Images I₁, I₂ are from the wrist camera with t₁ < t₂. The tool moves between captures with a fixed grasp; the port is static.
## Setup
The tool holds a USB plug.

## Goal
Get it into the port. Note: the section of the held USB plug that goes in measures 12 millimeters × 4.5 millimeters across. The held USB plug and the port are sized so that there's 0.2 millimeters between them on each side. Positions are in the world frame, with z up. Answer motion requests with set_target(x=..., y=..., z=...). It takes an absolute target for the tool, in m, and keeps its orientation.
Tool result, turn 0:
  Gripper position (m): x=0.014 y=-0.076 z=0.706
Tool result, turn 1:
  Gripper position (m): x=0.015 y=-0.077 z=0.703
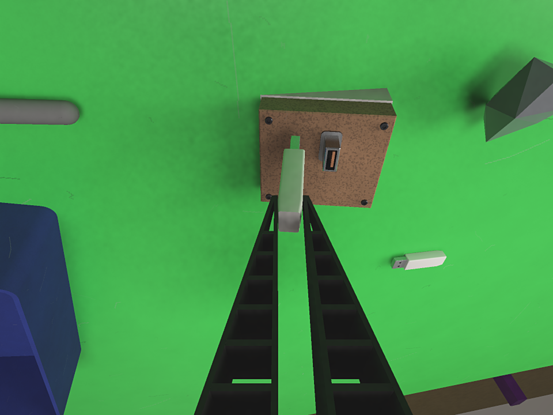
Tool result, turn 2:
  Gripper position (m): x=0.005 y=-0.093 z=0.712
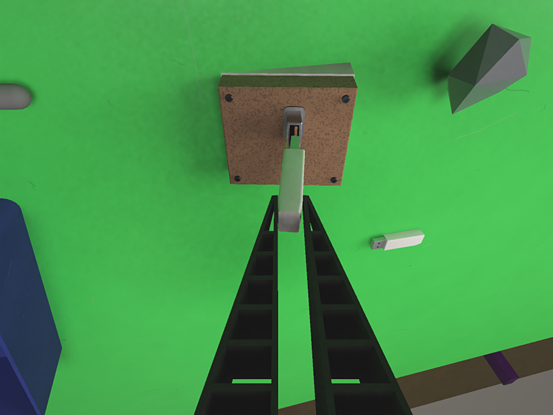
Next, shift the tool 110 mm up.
set_target(x=0.005, y=-0.093, z=0.822)
